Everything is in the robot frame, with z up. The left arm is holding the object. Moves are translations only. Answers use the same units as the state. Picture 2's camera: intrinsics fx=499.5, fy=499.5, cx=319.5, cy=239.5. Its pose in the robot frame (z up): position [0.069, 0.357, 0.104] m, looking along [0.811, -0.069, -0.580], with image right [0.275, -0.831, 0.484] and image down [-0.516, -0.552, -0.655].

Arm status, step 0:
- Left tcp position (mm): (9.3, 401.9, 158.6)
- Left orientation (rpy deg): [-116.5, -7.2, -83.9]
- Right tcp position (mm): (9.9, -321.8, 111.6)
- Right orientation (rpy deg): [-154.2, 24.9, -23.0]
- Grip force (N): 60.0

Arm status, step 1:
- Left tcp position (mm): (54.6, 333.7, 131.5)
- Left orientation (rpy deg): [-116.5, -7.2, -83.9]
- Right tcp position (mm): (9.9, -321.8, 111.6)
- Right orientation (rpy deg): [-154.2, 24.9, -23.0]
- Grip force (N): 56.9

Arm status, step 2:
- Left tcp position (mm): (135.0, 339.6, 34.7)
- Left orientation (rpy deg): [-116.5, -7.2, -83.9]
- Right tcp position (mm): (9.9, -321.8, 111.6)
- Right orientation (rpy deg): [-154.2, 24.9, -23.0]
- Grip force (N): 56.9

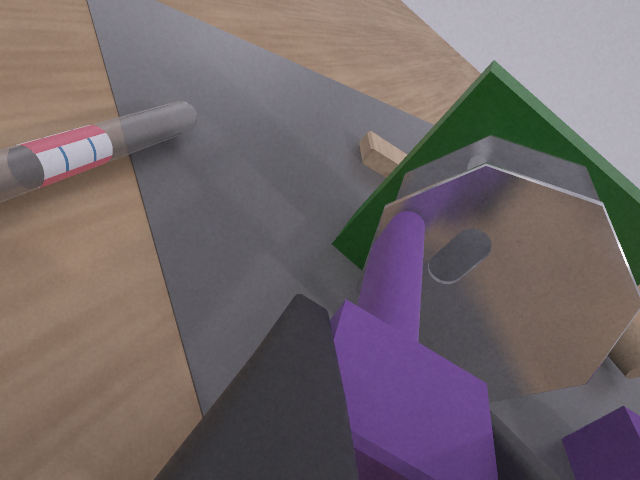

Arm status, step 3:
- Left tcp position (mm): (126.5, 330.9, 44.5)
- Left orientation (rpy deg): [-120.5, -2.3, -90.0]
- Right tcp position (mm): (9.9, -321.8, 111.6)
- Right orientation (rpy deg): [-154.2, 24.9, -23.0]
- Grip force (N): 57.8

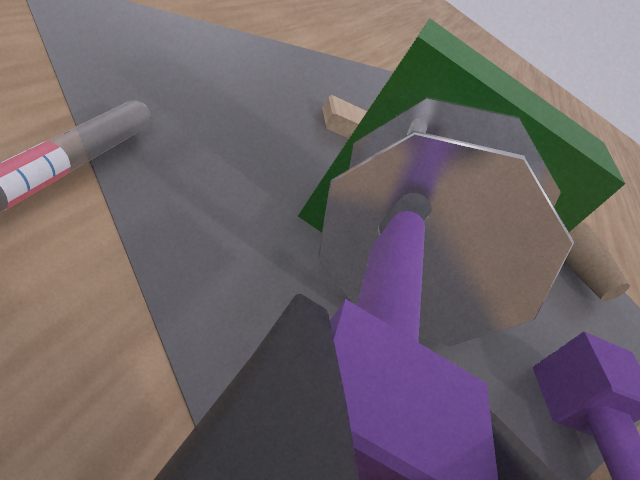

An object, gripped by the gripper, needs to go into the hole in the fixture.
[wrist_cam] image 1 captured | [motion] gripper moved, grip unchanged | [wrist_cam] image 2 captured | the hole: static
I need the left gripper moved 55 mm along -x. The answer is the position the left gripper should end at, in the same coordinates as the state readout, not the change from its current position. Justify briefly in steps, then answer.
Now at (126.5, 330.9, 44.5)
Move by (-55.0, 0.0, 0.0)
x: 126.5 - 55.0 = 71.5
y: 330.9 + 0.0 = 330.9
z: 44.5 + 0.0 = 44.5
=> (71.5, 330.9, 44.5)
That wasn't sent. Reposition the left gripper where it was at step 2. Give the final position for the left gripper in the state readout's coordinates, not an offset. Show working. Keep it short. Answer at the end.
Now at (126.5, 330.9, 44.5)
Move by (8.5, 8.7, -9.8)
x: 126.5 + 8.5 = 135.0
y: 330.9 + 8.7 = 339.6
z: 44.5 - 9.8 = 34.7
=> (135.0, 339.6, 34.7)
